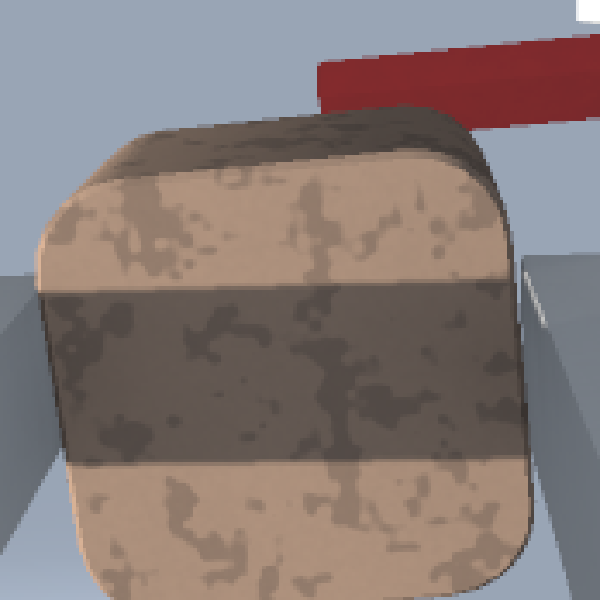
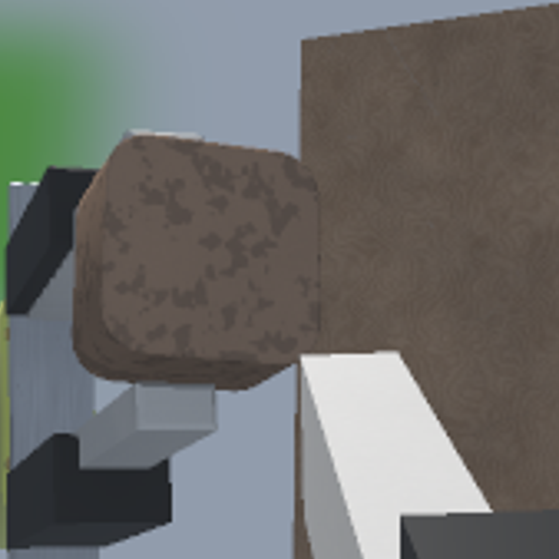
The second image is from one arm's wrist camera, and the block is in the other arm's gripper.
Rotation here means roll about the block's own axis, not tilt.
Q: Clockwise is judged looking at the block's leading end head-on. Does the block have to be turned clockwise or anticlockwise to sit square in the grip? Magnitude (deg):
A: Anticlockwise, 3.6°
